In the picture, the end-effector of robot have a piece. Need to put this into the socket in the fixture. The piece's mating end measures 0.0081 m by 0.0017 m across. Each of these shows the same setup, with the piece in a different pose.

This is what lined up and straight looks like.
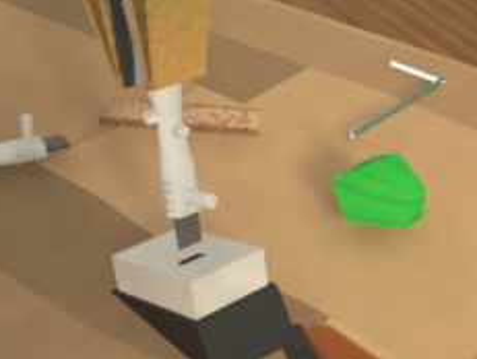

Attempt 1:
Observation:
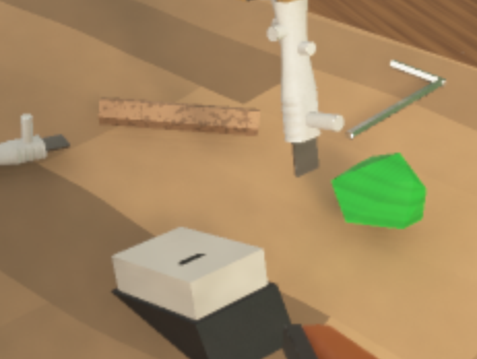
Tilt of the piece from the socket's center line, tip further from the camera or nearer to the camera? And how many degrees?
further, 2°

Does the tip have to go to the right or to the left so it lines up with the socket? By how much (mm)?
left, 32 mm

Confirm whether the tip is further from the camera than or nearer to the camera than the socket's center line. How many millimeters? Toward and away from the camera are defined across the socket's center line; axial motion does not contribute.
0 mm

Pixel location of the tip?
[305, 172]

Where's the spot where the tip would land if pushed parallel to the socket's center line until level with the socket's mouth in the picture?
[312, 243]

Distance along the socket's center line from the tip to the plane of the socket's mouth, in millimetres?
19 mm

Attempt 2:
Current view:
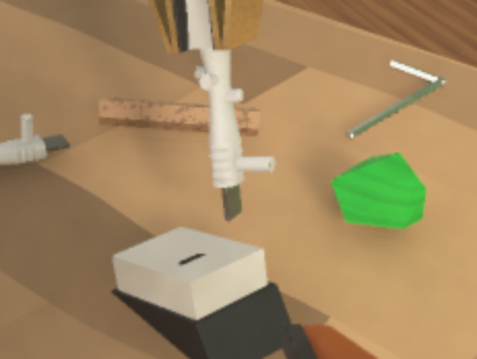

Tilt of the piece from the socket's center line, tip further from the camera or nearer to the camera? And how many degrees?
nearer, 1°

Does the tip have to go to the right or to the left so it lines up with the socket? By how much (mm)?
left, 12 mm

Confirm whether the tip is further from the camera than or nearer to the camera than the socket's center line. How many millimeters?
nearer, 2 mm

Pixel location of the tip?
[232, 216]

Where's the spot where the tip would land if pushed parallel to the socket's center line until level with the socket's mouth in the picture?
[238, 254]

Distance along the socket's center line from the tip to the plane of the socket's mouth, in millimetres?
11 mm

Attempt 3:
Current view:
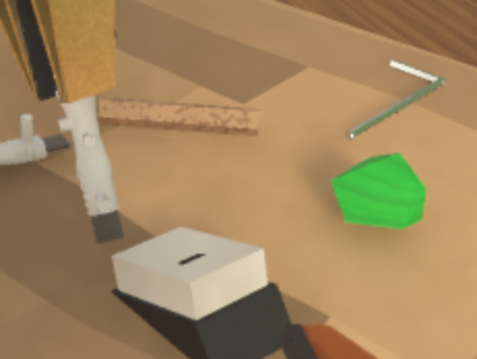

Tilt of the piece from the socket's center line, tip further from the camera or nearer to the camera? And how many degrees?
0°

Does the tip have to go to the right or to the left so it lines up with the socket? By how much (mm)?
right, 21 mm

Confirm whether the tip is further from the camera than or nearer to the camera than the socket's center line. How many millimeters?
further, 25 mm

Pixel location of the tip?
[110, 240]

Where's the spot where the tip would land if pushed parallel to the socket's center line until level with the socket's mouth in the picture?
[110, 240]

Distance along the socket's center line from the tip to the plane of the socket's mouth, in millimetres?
0 mm

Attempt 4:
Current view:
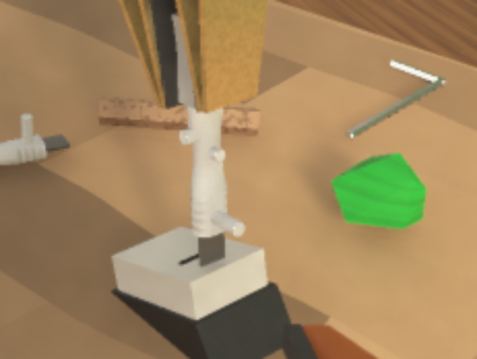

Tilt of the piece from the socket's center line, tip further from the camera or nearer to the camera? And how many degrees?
further, 8°

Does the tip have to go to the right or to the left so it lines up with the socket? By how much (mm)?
left, 5 mm

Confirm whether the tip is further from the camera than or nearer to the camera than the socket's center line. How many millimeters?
nearer, 5 mm

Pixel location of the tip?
[210, 261]

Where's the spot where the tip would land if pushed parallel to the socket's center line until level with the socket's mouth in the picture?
[211, 262]

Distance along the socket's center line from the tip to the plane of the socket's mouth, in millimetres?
0 mm

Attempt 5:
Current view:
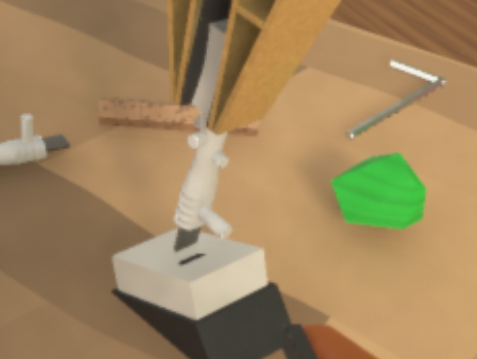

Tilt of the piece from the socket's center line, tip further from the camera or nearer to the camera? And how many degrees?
further, 22°

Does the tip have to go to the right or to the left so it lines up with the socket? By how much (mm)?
right, 1 mm

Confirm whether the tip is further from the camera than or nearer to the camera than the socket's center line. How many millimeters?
further, 1 mm

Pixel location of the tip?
[184, 245]

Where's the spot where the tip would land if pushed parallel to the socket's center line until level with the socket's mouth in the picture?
[186, 258]

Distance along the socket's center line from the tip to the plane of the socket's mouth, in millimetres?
4 mm

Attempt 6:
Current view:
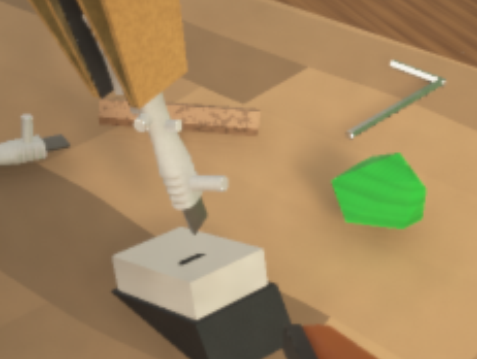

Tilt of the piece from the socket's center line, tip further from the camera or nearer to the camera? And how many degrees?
further, 17°

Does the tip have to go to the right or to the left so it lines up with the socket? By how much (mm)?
left, 3 mm

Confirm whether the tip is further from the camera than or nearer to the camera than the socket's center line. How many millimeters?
nearer, 2 mm

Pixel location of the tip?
[199, 225]

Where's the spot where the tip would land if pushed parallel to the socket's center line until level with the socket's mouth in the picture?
[204, 259]

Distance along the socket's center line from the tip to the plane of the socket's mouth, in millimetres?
10 mm

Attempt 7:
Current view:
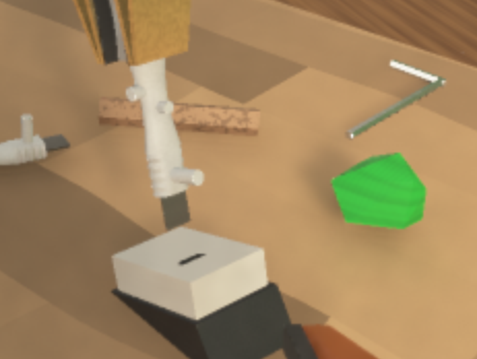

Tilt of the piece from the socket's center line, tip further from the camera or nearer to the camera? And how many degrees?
nearer, 2°

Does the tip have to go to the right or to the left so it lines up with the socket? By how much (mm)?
right, 2 mm

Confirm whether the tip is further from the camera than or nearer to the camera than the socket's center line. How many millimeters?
nearer, 2 mm

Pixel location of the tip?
[177, 225]

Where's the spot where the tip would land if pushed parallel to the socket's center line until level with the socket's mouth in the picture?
[183, 262]

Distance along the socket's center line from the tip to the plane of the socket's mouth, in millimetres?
10 mm
